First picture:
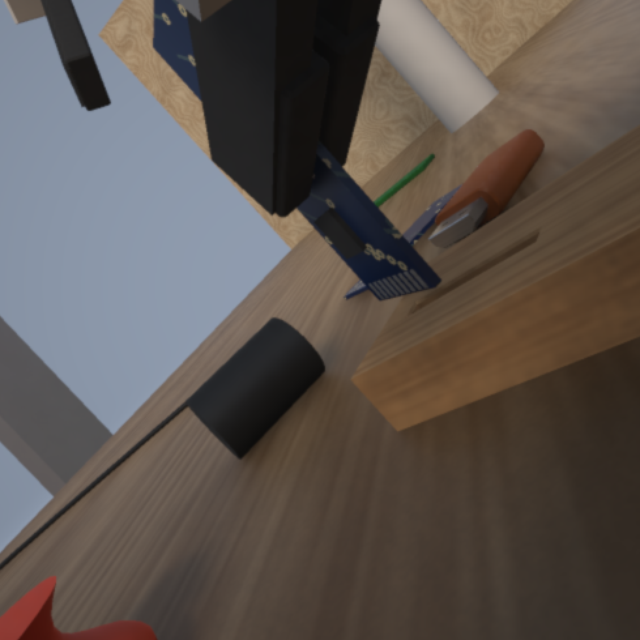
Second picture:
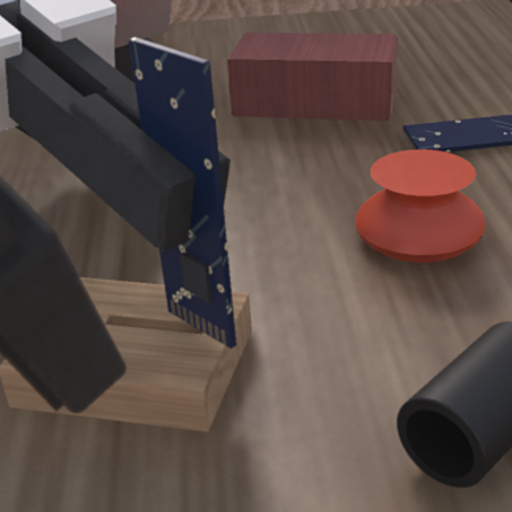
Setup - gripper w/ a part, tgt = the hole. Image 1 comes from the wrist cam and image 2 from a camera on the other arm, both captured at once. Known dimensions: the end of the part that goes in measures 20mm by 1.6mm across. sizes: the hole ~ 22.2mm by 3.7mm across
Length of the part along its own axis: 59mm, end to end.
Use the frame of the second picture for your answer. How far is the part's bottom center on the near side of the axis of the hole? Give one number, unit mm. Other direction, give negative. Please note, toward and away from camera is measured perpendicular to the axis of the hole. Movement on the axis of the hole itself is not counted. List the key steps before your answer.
The second picture: bottom at (201, 328), hole at (155, 322)
The first picture: bottom at (408, 292), hole at (468, 275)
Let g be the gap along the axis, d the offset away from the second picture's camera, and s the offset to the right in the second picture
s ≈ 9.5 mm
In the second picture it looks -2.7 mm out along the axis: 0.82 g + 0.57 d - 0.02 s = -2.7
In the first picture it looks 3.8 mm out along the axis: 0.97 g - 0.26 d + 0.03 s = 3.8
Solving: g = 1.8 mm, d = -6.9 mm
=> 6.9
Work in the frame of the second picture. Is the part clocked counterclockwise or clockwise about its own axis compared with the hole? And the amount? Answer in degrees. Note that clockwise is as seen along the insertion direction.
Clockwise, 32 degrees
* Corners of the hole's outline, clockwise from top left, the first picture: (415, 302), (538, 229), (533, 241), (408, 314)
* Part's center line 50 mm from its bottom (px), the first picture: (195, 53)
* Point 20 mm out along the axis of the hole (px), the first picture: (375, 170)
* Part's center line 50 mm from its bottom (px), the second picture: (173, 99)
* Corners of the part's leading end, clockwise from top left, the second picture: (168, 312), (174, 309), (236, 346), (231, 349)
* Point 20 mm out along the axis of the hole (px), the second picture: (142, 242)
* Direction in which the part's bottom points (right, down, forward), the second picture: [0.04, 0.81, 0.58]
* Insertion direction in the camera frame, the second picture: [0.04, 0.81, 0.58]
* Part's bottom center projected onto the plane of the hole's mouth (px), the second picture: (202, 335)
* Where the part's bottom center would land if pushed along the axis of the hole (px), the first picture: (415, 300)
